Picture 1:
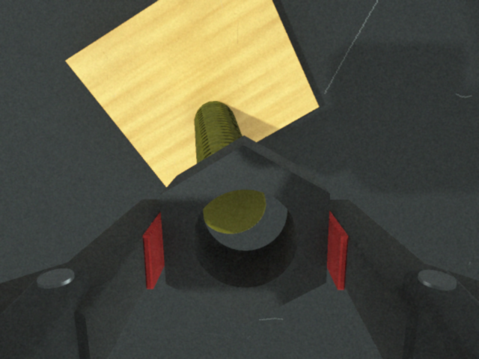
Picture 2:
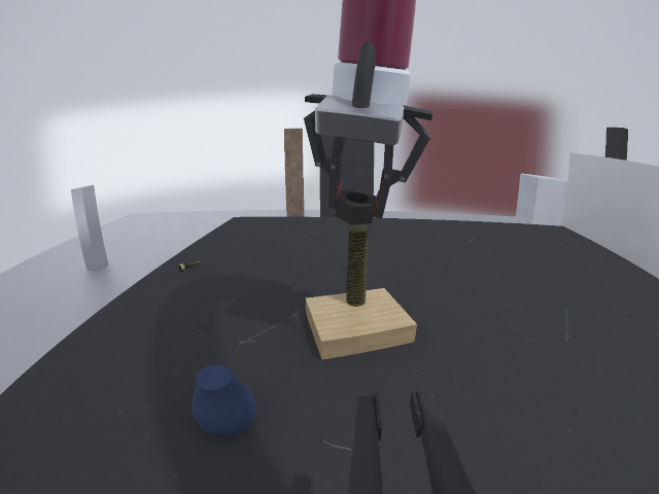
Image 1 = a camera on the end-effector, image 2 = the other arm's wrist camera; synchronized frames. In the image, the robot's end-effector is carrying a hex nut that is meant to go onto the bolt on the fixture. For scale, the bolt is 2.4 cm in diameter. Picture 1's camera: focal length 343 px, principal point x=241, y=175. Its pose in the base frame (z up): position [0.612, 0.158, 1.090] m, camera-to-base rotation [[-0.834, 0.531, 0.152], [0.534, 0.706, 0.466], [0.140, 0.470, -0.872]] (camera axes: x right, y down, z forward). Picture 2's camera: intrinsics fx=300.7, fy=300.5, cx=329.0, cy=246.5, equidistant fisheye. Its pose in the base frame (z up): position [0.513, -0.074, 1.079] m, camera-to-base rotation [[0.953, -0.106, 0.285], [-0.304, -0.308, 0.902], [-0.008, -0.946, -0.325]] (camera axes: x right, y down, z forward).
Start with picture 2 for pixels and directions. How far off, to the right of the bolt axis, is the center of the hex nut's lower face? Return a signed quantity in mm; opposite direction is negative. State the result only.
-3
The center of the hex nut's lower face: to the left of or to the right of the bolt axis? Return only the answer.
Left
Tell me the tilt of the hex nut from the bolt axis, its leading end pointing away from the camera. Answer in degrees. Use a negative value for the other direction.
17
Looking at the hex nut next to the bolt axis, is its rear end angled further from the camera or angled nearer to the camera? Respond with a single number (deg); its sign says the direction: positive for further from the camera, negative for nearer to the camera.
-17
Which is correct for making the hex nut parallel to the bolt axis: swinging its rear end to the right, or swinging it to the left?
Left
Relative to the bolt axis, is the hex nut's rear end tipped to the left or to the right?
Right
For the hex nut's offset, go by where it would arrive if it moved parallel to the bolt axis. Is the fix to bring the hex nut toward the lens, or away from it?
Away from the lens, 10 mm.
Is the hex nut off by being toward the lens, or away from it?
Toward the lens, 10 mm.
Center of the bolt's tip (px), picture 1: x=233, y=208
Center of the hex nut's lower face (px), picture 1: x=245, y=211
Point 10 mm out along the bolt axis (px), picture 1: x=237, y=225
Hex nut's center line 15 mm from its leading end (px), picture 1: x=245, y=231
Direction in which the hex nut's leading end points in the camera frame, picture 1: [0.01, -0.22, 0.97]
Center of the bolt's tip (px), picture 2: x=357, y=228
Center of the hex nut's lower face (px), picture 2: x=355, y=214
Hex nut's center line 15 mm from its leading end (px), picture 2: x=357, y=202
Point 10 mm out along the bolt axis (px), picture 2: x=358, y=219
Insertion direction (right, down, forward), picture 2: [0.01, 0.95, 0.33]
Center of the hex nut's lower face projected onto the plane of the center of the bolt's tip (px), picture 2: x=355, y=230
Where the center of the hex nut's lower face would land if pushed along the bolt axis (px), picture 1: x=237, y=182
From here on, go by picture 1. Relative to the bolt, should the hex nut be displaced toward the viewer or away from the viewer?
Away from the viewer
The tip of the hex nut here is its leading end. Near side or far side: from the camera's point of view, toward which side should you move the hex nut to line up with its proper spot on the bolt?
Far side
